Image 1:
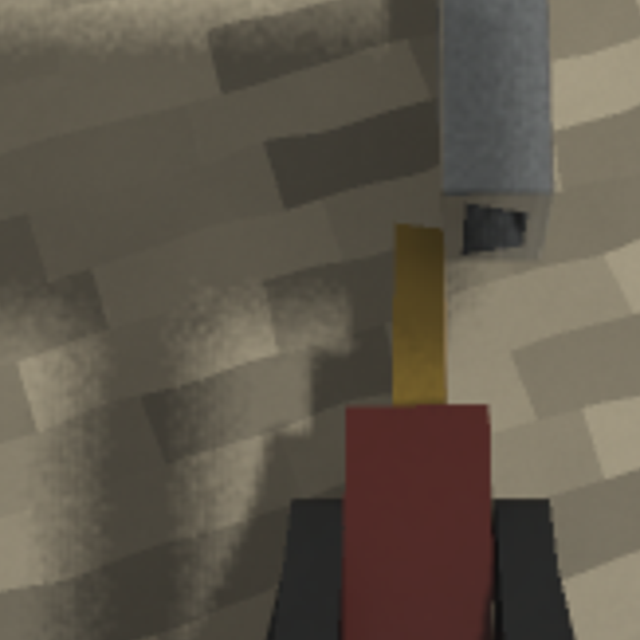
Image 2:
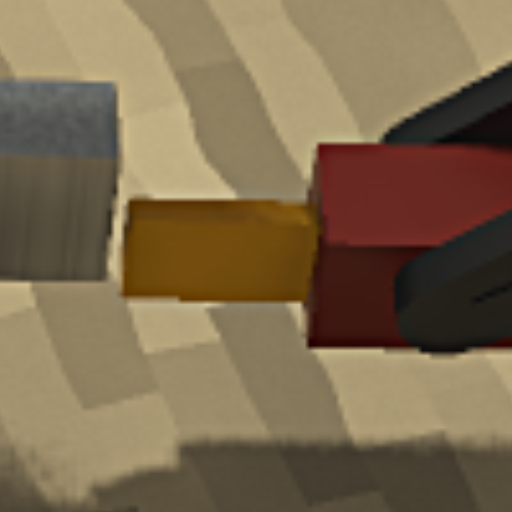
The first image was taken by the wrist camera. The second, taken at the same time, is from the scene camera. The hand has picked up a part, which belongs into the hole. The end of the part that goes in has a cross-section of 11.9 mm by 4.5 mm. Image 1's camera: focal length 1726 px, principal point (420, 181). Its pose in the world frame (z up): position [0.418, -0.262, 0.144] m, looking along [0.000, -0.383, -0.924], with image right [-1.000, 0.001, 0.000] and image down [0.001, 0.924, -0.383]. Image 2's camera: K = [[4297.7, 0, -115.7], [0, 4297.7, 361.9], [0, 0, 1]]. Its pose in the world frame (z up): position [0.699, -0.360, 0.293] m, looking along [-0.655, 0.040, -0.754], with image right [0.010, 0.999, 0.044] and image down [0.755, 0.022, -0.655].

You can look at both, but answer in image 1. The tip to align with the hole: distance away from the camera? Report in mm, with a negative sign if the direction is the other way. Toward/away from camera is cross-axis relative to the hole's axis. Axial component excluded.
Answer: -0.7
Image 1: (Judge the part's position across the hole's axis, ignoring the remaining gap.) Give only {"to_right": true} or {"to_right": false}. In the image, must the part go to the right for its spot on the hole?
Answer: {"to_right": true}
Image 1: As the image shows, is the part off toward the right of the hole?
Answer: No
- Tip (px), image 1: (421, 243)
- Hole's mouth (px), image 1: (494, 230)
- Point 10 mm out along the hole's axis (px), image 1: (496, 329)
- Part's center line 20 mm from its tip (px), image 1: (421, 447)
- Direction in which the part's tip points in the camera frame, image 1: [0.00, -0.92, 0.39]
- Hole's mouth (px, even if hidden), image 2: (111, 183)
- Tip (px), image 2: (124, 242)
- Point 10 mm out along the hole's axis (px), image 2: (213, 185)
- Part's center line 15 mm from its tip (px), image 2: (279, 245)
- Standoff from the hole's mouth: 1.1 mm
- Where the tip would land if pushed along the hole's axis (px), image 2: (113, 242)
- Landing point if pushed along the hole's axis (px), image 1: (421, 233)
